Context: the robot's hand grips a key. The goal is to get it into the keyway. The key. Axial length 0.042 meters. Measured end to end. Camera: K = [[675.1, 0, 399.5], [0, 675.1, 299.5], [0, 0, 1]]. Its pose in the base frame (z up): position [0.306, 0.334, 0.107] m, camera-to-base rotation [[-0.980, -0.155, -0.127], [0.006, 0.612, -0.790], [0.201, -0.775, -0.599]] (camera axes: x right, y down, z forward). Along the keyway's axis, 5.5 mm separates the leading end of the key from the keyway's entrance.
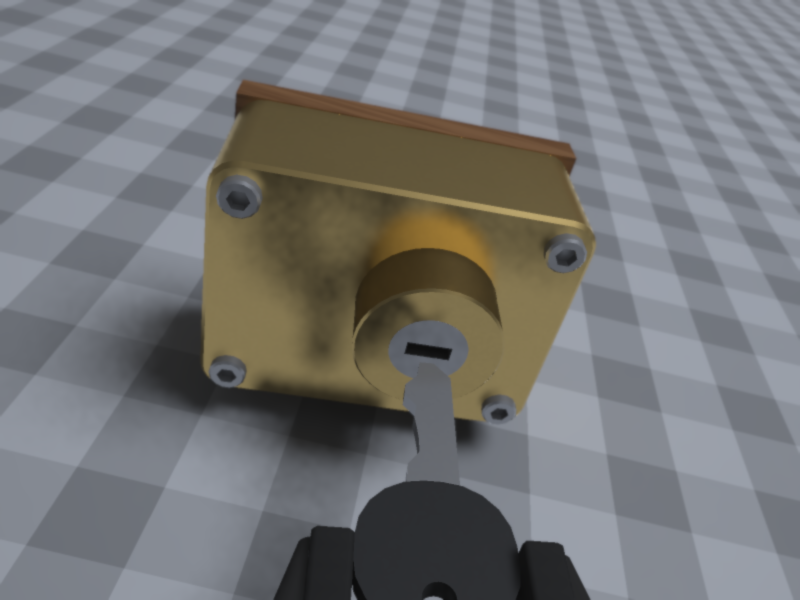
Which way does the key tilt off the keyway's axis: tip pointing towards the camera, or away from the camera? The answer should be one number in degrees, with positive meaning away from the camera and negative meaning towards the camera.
0.0
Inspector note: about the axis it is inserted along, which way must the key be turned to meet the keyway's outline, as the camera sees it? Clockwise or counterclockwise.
clockwise
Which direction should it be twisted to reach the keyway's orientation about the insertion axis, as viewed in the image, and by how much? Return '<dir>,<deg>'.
clockwise,4.3
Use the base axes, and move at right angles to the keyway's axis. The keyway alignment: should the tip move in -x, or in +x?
-x
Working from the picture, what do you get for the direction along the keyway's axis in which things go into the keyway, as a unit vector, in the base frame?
[0.00, -1.00, 0.00]
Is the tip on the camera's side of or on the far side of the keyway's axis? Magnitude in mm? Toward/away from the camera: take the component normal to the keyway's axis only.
1.5 mm to the camera's side
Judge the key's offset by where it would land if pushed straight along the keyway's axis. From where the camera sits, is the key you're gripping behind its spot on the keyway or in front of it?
In front
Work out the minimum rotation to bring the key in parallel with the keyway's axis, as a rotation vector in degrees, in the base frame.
[0, 0, 0]
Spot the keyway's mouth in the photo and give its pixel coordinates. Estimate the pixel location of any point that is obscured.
[428, 351]
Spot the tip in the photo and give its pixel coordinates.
[425, 368]
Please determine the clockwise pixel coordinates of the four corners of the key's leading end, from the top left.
[419, 362], [433, 363], [431, 373], [417, 372]
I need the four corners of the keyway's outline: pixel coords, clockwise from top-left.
[407, 341], [452, 348], [448, 360], [404, 353]
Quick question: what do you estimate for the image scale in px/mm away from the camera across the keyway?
4.5
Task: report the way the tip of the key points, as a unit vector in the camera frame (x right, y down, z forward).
[0.00, -0.61, 0.79]
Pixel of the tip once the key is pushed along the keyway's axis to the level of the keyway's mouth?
[424, 344]
